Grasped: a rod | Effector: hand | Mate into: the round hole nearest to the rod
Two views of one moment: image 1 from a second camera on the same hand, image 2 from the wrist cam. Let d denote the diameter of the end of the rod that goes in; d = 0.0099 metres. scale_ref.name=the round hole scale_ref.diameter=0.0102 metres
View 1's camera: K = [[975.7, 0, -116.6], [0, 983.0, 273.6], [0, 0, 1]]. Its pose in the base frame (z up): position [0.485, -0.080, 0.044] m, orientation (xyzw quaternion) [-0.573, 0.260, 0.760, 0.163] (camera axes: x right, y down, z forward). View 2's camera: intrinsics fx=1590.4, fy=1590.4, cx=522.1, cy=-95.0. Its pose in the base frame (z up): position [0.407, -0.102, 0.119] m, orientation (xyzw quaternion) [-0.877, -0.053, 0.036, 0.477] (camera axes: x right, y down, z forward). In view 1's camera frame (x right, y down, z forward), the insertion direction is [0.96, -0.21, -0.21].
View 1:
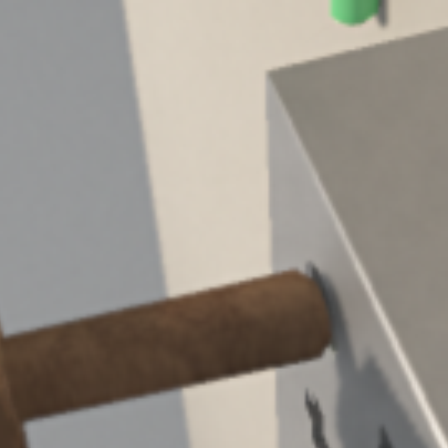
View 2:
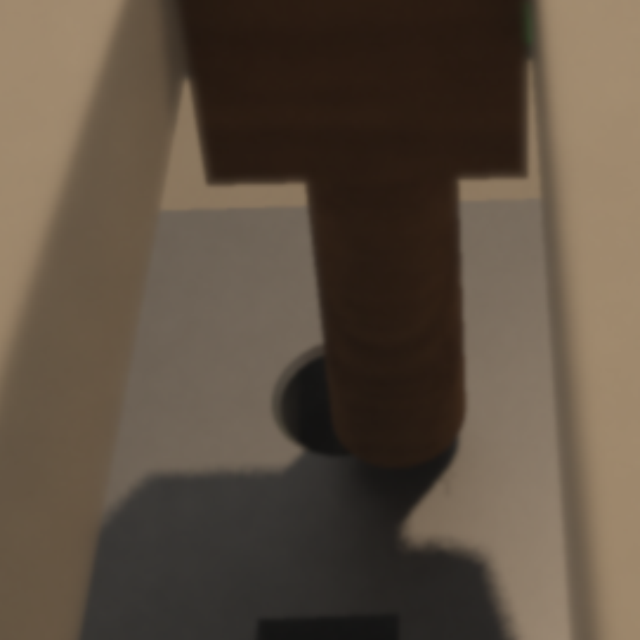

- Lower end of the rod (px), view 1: (318, 311)
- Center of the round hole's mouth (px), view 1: (320, 309)
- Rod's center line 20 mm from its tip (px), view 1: (132, 352)
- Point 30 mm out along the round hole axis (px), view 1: (56, 360)
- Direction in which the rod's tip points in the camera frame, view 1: [0.96, -0.24, -0.17]
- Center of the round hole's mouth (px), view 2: (346, 395)
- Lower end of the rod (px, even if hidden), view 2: (400, 419)
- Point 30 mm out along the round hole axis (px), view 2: (312, 92)
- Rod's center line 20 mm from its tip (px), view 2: (386, 234)
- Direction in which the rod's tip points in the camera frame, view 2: [0.00, 0.81, 0.58]
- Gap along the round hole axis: 1.3 mm
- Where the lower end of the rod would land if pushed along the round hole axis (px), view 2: (401, 431)
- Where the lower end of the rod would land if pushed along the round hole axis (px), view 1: (331, 308)
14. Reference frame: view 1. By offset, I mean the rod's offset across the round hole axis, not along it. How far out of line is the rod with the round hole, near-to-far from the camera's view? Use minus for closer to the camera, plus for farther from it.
-5.6 mm
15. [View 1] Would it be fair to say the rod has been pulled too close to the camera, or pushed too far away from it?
pulled
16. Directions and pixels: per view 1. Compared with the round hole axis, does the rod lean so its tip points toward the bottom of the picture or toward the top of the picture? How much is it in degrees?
2 deg up
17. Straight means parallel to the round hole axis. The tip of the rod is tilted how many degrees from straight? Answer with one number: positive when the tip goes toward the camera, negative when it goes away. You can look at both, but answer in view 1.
-2°
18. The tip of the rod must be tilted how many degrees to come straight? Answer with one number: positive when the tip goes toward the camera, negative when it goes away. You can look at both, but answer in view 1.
+2°
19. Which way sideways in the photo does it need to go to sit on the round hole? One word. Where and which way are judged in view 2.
left
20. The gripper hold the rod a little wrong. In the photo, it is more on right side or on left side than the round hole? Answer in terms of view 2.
Right side
